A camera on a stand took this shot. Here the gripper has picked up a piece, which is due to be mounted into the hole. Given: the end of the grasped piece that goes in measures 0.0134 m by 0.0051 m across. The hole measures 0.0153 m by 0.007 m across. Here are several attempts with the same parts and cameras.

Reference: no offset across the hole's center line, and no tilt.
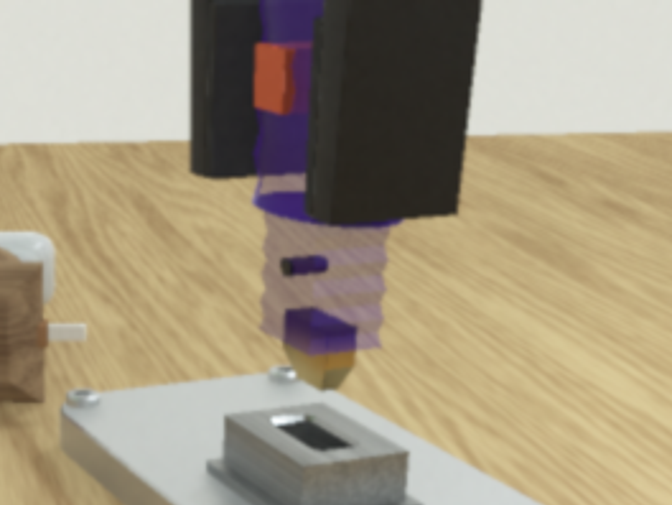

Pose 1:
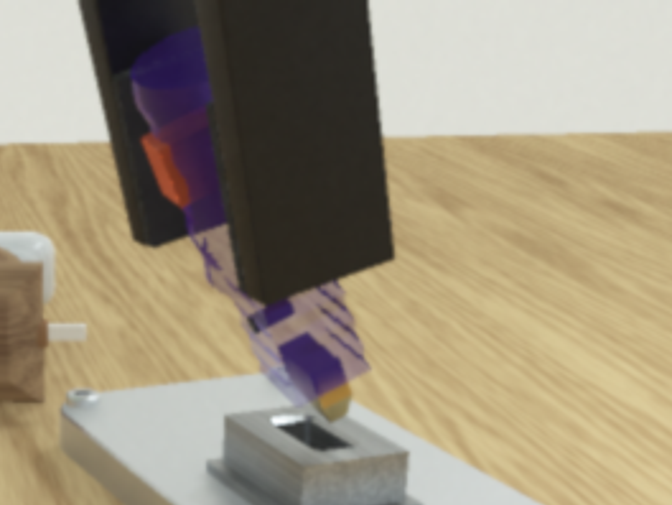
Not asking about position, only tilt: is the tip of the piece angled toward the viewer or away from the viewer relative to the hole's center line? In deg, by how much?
away, 13°
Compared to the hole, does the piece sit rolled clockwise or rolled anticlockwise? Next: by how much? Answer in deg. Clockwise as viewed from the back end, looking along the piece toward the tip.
clockwise, 8°
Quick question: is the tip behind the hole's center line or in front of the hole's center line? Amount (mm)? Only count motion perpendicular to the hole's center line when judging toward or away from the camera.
in front, 3 mm
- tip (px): (329, 409)
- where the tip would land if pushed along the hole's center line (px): (327, 439)
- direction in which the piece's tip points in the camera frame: [0.37, 0.76, 0.53]

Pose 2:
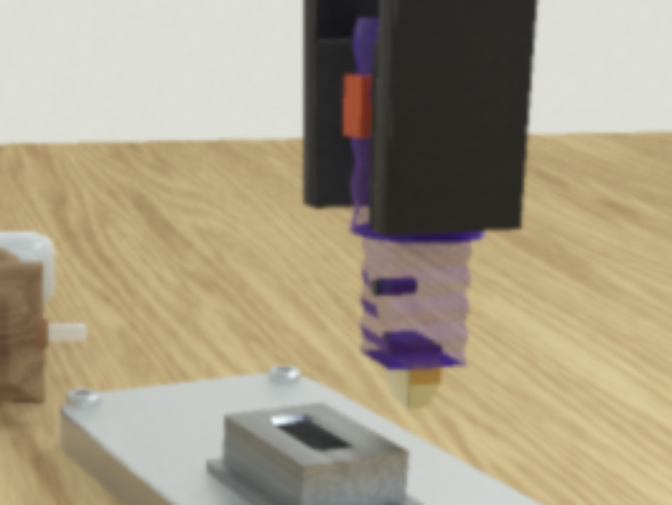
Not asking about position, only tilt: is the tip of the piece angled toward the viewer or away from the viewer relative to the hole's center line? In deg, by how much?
toward, 4°
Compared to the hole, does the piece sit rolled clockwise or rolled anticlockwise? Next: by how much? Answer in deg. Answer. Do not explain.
clockwise, 14°
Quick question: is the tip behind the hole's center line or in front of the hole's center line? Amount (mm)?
behind, 8 mm
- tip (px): (410, 402)
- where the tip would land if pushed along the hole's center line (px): (408, 421)
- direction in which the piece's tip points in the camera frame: [0.03, 0.94, 0.34]

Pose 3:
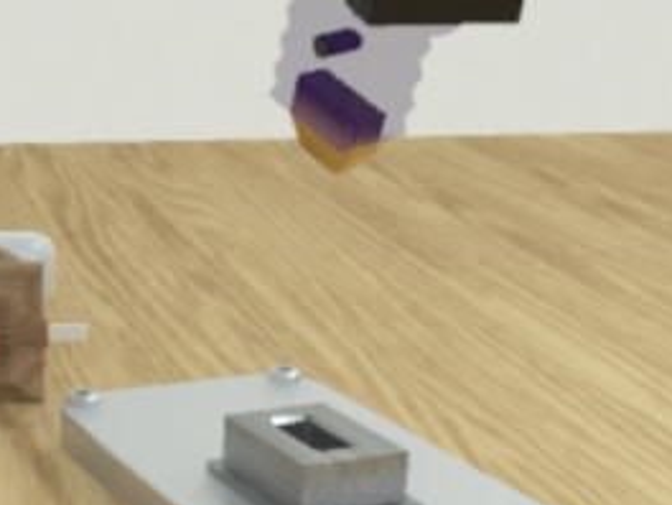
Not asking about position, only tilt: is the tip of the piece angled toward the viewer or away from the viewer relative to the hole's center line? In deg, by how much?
away, 21°
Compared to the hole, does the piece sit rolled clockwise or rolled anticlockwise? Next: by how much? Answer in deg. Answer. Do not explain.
anticlockwise, 14°
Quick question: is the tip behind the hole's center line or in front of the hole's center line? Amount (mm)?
in front, 2 mm
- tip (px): (325, 158)
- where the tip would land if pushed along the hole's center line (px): (310, 436)
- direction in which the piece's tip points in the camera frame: [-0.14, 0.68, 0.72]

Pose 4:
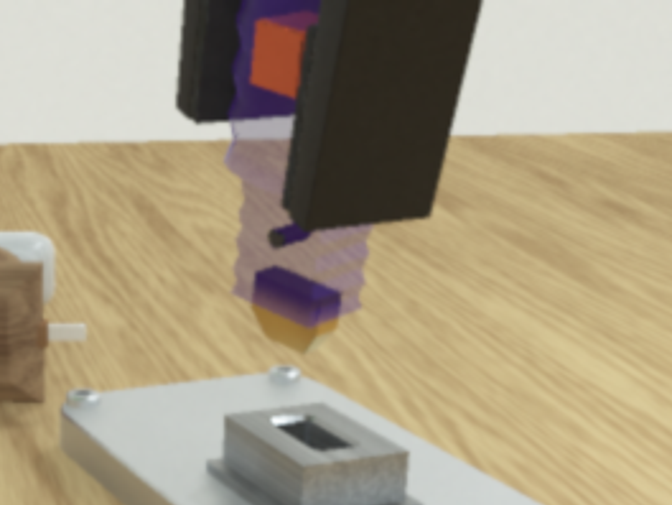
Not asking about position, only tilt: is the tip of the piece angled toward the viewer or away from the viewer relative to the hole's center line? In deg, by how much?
away, 9°
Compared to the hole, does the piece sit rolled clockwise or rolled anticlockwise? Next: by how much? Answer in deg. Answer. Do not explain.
anticlockwise, 21°
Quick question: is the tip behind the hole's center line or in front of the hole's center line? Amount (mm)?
behind, 7 mm
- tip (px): (290, 343)
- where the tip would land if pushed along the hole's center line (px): (287, 417)
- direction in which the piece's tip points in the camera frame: [-0.06, 0.83, 0.56]

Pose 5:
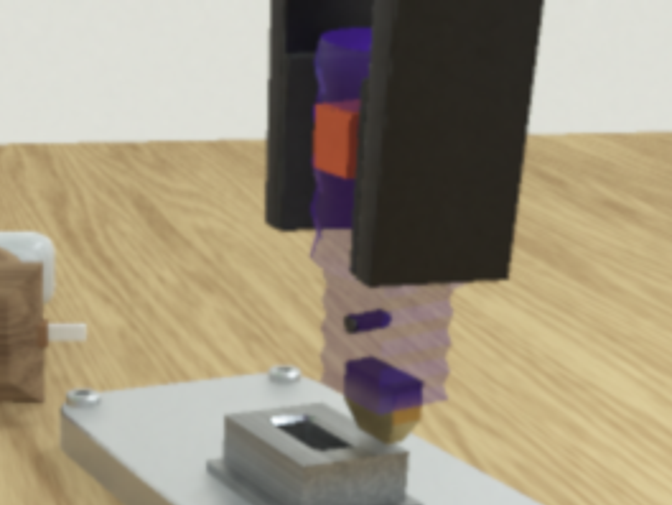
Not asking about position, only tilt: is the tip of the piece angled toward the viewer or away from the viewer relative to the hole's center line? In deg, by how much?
away, 3°
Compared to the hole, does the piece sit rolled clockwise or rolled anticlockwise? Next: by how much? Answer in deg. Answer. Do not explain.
anticlockwise, 3°
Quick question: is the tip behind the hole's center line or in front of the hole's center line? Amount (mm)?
in front, 3 mm
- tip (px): (380, 434)
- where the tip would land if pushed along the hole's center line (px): (379, 442)
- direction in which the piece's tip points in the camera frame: [0.03, 0.89, 0.46]

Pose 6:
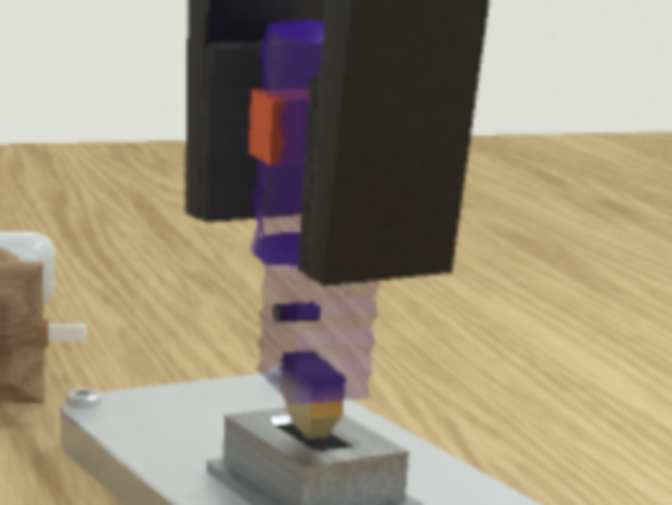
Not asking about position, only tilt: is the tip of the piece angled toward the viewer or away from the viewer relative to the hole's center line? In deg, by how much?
away, 2°
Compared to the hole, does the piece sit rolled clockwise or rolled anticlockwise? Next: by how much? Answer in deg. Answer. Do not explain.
clockwise, 8°
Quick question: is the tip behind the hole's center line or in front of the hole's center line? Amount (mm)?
in front, 4 mm
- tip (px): (308, 428)
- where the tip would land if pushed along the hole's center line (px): (308, 440)
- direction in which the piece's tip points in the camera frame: [-0.02, 0.89, 0.45]

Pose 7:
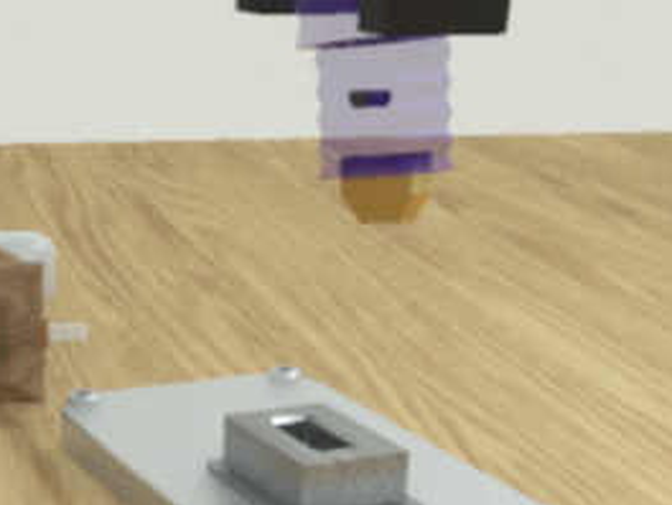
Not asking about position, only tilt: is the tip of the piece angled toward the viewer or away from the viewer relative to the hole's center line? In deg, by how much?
toward, 8°
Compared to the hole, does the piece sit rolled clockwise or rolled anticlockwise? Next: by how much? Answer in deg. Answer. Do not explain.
anticlockwise, 20°
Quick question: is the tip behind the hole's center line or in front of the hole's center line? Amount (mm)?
behind, 11 mm
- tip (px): (386, 222)
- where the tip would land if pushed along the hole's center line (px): (373, 413)
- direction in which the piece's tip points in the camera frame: [0.07, 0.96, 0.27]
